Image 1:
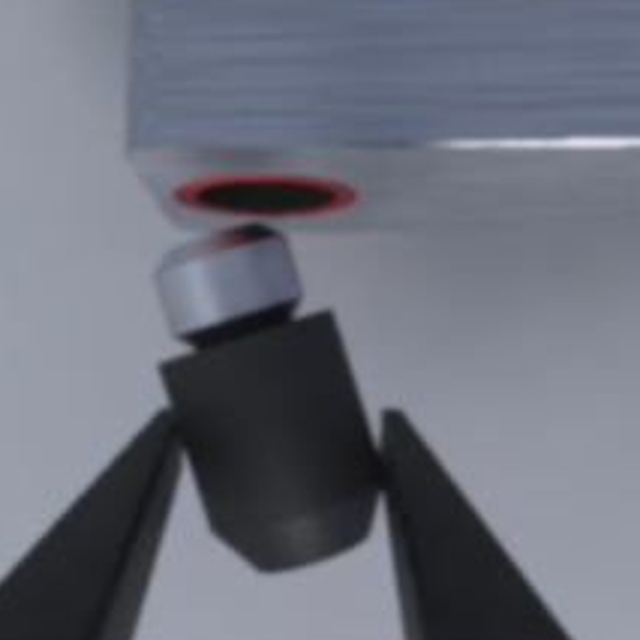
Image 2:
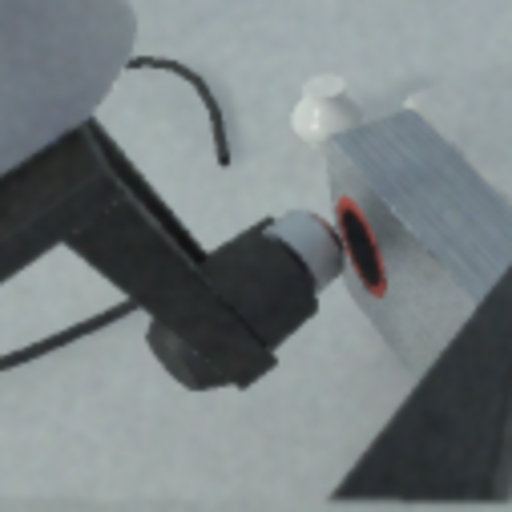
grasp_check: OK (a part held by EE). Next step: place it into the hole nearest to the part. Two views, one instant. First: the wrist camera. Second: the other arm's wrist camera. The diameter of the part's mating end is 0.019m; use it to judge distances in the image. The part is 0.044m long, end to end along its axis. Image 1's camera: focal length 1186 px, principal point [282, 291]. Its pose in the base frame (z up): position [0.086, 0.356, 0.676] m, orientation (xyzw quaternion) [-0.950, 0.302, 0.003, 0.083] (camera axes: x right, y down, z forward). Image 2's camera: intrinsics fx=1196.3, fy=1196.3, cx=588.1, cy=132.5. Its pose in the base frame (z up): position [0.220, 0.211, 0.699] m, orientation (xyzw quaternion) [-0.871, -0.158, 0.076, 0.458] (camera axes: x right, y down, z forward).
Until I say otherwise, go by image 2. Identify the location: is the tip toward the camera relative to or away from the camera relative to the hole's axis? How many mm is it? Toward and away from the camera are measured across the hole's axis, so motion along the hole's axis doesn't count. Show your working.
Image 2: tip at [324, 234], hole at [361, 247]
Image 1: tip at [212, 236], hole at [265, 197]
Let g be the gap along the axis, d the offset away from image 2's camera, and s the offset downward in image 2
s ≈ -5.9 mm
In image 2 it looks 6.8 mm out along the axis: 0.96 g + 0.28 d = 6.8
In image 1 it looks -7.1 mm across the axis (right is positive): -0.71 d + 0.71 s = -7.1
Solving: g = 5.9 mm, d = 4.1 mm
Final answer: Away, 4.1 mm
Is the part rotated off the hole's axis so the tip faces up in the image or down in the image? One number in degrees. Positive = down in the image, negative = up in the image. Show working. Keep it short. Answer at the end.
Tip at [324, 234]
30 mm back along its center line: [224, 318]
If it were straight, that would be at [198, 282]
The difference has a component of 43.1 px down in the image
At about 4.55 px/mm, that's 43.1 / 4.55 = 9.5 mm
Its back end leans asin(9.5 / 30) = 18° that way, so its tip points up in the image
Final answer: -18
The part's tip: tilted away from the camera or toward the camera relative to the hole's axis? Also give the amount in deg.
Away, 8 deg
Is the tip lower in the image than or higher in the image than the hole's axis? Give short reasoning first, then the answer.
Tip at [324, 234], hole at [361, 247]
Gap along the axis ≈ 5.9 mm
Pushed straight in, it lands at [347, 225]
Its miss has a component of 25.2 px up in the image
Scale that way ≈ 4.28 px/mm
Offset = 25.2 / 4.28 = 5.9 mm
Final answer: Higher
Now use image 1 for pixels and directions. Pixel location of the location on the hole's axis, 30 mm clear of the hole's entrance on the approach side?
[264, 417]
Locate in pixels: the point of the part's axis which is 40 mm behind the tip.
[303, 519]
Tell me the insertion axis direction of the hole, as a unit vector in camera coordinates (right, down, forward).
[0.00, -0.99, 0.16]
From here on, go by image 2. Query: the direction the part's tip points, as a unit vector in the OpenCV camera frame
[0.61, -0.57, 0.56]
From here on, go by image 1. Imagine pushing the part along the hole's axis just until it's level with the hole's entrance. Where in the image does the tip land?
[213, 194]
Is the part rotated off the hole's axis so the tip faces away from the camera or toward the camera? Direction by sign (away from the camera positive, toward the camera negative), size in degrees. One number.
-8
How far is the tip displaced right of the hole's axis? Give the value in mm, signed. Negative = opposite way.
-7.1
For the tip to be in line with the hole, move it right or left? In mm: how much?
Right, 7.1 mm
